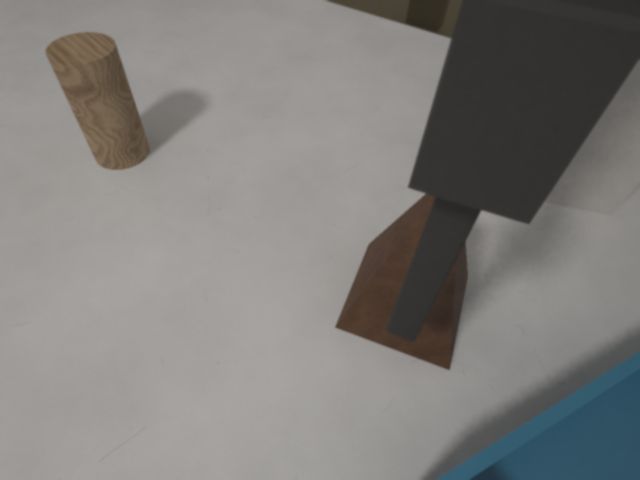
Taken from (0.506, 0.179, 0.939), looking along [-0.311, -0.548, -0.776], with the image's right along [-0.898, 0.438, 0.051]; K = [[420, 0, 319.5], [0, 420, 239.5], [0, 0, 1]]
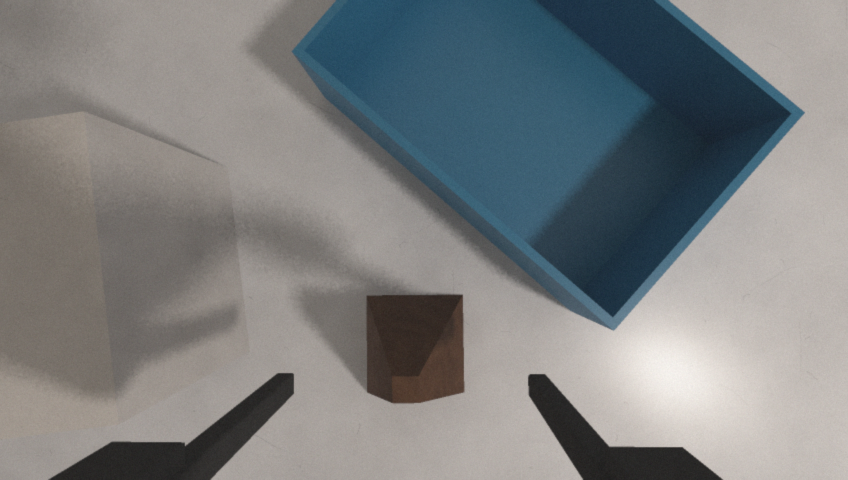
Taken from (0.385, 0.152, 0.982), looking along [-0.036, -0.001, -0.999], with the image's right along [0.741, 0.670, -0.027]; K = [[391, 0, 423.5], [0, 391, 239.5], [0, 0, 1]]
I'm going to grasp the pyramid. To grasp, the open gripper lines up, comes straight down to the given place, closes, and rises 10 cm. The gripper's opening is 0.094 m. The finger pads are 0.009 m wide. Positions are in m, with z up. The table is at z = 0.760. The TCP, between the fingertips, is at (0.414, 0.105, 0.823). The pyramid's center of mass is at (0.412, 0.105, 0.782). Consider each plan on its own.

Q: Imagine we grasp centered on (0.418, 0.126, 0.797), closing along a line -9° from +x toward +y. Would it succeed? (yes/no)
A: no

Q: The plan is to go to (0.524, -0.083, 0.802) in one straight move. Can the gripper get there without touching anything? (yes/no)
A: yes

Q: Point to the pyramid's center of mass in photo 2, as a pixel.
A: (412, 354)

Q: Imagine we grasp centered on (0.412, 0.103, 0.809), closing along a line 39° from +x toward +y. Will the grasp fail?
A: No

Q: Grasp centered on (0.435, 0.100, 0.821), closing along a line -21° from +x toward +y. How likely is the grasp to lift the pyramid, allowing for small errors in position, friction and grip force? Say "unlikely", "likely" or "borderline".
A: borderline

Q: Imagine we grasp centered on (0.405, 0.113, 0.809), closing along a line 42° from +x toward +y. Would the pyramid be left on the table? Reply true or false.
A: false

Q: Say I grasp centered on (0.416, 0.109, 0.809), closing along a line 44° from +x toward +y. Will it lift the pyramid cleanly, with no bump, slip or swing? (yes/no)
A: yes

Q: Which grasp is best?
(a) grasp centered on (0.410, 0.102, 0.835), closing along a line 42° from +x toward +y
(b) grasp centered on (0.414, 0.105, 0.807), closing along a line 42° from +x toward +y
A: (b)

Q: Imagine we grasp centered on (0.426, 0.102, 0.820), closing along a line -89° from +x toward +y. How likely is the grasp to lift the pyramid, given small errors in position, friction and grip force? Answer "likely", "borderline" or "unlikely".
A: unlikely

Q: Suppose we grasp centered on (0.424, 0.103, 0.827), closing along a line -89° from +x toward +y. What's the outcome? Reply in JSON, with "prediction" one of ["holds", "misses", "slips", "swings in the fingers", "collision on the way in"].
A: {"prediction": "slips"}
